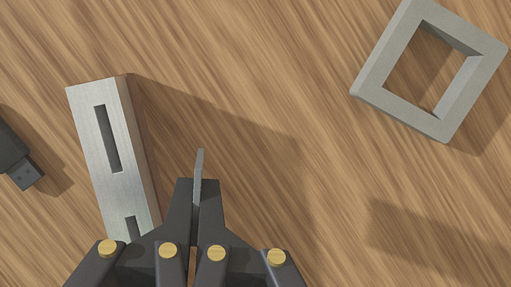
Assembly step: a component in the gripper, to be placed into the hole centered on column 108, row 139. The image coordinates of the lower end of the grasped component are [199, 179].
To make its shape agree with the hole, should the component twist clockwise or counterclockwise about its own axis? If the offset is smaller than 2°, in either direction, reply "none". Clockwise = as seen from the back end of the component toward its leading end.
counterclockwise
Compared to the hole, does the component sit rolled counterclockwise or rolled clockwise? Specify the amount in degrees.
clockwise, 16°
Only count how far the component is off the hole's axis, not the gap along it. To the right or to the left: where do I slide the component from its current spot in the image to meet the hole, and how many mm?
To the left, 34 mm
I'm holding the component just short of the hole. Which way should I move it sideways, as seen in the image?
Left.
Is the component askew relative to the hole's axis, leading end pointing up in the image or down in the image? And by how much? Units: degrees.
0°
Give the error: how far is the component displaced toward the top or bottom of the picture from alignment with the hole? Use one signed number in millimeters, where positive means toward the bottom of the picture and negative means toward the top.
+15 mm
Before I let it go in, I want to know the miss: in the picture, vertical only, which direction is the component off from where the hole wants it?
Down
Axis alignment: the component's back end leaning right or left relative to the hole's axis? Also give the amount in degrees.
left, 1°
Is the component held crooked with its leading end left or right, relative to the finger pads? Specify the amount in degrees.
0°
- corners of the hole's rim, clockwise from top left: [93, 106], [104, 104], [123, 171], [112, 173]
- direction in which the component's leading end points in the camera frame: [0.00, -0.19, 0.98]
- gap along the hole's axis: 2 mm
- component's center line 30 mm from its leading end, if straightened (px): [198, 207]
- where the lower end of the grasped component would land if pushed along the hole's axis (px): [199, 177]
